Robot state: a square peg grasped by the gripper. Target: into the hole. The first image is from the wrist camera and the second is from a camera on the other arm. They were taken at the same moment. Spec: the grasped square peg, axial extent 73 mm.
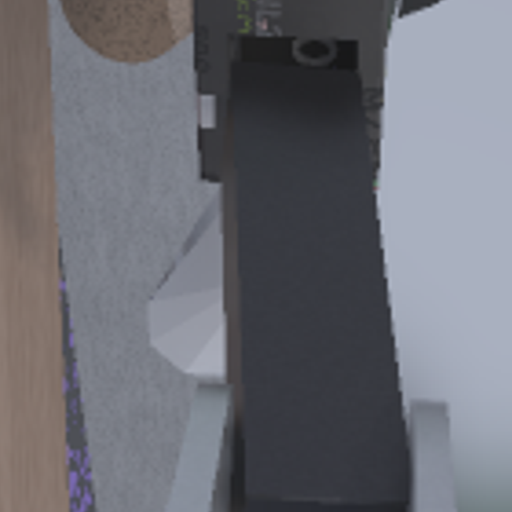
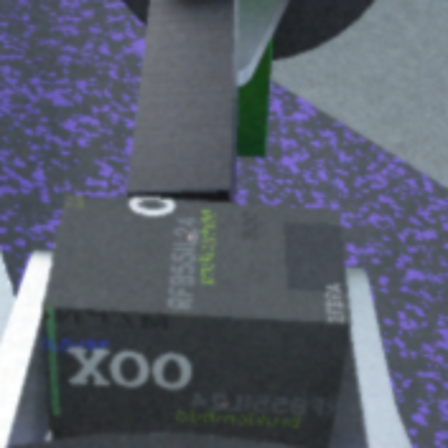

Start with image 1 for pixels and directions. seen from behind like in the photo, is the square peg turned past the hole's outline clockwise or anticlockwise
clockwise
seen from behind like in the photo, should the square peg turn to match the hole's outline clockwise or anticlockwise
anticlockwise
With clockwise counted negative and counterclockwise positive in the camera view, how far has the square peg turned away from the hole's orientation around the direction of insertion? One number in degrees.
-6°
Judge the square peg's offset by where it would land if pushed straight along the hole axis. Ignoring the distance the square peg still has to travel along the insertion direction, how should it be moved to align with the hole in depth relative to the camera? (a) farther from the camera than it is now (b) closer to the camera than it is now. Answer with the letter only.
a
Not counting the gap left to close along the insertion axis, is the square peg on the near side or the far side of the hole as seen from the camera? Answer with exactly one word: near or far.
near
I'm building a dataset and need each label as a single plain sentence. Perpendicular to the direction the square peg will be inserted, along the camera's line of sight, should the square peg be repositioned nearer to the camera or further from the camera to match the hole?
It should be repositioned further from the camera.
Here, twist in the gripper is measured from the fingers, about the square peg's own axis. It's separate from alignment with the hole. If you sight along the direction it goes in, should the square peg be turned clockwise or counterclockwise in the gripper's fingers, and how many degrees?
Counterclockwise, 4 degrees
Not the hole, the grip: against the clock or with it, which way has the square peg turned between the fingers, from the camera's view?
with
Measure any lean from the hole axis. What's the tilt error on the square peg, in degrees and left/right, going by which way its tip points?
6° left
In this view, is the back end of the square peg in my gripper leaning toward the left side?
No
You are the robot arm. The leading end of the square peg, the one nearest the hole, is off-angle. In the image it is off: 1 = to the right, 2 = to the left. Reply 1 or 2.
2
